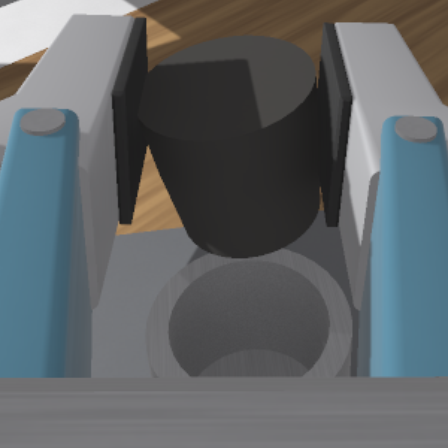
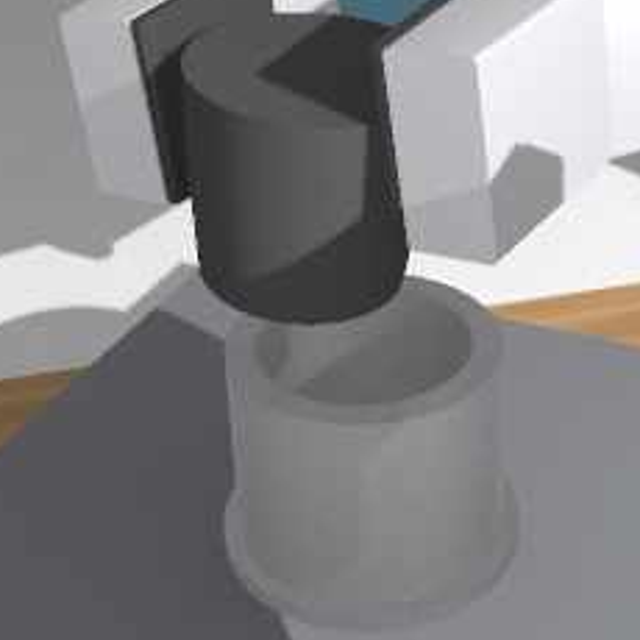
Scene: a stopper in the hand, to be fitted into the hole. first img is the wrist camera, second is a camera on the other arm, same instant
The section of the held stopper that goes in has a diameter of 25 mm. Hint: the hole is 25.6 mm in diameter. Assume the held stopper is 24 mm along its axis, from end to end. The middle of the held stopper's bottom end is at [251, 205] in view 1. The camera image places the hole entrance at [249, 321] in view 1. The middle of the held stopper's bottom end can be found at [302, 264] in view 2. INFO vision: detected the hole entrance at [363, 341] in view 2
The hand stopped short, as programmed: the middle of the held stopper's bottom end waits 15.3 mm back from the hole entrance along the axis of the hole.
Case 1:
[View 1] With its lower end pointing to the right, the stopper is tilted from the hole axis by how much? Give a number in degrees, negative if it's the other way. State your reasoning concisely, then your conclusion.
Lower end at [251, 205]
20 mm back along its center line: [229, 104]
If it were straight, that would be at [246, 102]
The difference has a component of 17.6 px to the left
At about 6.85 px/mm, that's 17.6 / 6.85 = 2.6 mm
Its top leans asin(2.6 / 20) = 7° that way, so its lower end points to the right
Final answer: 7
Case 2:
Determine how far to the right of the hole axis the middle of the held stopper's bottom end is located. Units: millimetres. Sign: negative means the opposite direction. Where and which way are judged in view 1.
1.3
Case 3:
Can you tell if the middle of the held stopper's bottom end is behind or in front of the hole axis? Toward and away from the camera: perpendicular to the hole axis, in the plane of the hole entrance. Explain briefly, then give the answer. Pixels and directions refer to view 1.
View 1: lower end at [251, 205], hole at [249, 321]
View 2: lower end at [302, 264], hole at [363, 341]
Let g be the gap along the axis, d the offset away from view 1's camera, and s the offset to the right in view 1
s ≈ 1.3 mm
In view 1 it looks 17.4 mm out along the axis: 0.63 g + 0.78 d - 0.01 s = 17.4
In view 2 it looks 8.6 mm out along the axis: 0.84 g - 0.46 d + 0.28 s = 8.6
Solving: g = 15.3 mm, d = 10.0 mm
Final answer: behind
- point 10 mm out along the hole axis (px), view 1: [246, 277]
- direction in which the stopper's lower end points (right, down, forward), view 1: [0.14, 0.85, 0.51]
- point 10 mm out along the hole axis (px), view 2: [360, 267]
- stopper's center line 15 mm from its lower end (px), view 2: [309, 142]
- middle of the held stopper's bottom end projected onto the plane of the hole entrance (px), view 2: [309, 382]
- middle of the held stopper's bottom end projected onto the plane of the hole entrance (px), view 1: [254, 272]
